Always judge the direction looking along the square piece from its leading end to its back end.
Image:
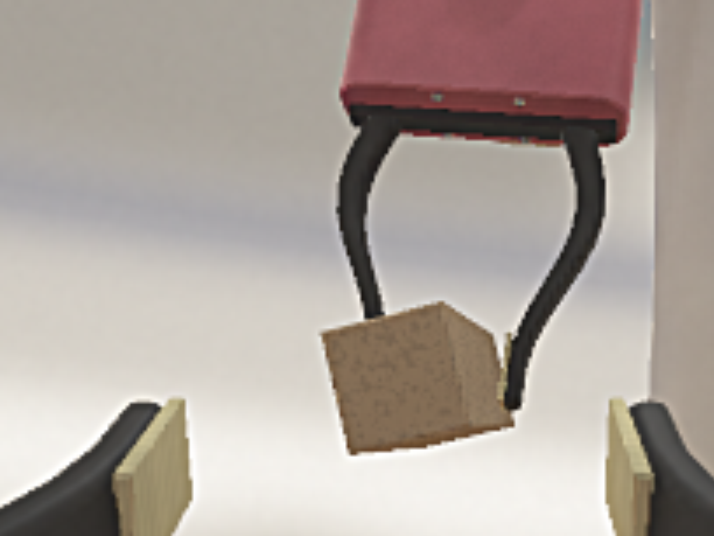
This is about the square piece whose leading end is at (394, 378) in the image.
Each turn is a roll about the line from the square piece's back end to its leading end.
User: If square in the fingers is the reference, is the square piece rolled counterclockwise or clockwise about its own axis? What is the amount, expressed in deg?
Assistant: 19° counterclockwise

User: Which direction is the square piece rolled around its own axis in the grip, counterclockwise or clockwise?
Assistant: counterclockwise
